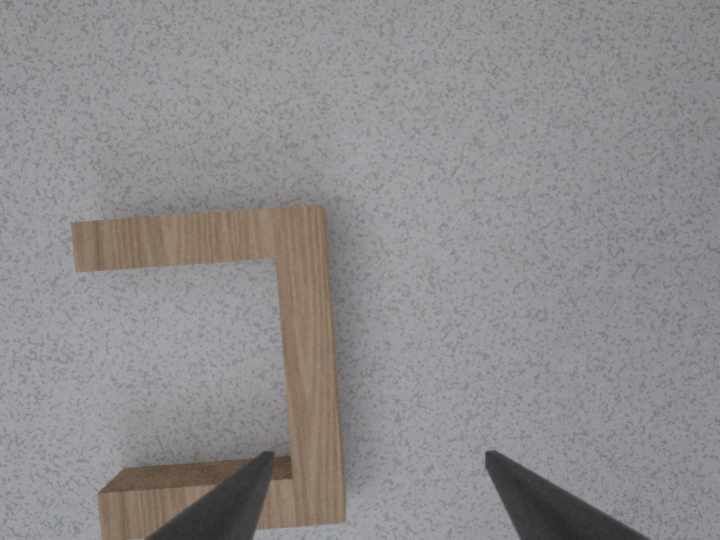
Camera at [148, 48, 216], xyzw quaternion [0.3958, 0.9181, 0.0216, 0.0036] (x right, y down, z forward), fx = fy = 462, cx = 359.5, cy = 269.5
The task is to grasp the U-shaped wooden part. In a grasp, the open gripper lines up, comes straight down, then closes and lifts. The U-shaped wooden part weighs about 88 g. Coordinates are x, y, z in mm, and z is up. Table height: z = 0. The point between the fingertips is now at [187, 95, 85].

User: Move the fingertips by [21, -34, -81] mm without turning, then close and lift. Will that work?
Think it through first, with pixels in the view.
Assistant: Open fingertips: [220, 362] and [352, 362]
Their height above the table: 4 mm
Way in: clear.
The fingers overlap it by 19 mm from their tips.
Width at the pads: 21 mm
Once gripped, the pads press on it head-on.
Weight: about 88 g
Center of mass: [247, 366], 31 mm horizontally from the middle of where it's gripped
The pads can hold that.
Answer: Yes.
